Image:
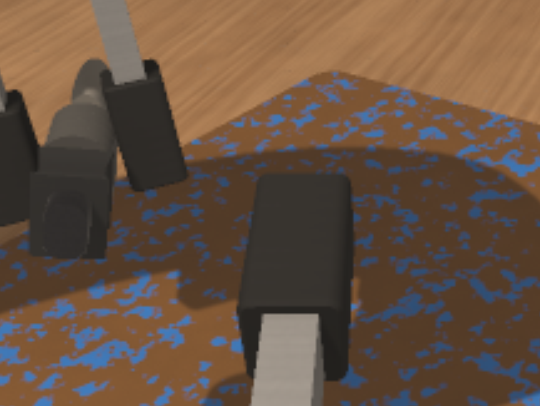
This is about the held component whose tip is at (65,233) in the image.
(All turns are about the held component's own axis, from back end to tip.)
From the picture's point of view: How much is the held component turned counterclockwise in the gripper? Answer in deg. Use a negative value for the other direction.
-17
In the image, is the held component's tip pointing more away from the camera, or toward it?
toward
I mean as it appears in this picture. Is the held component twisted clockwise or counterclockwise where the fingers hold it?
clockwise
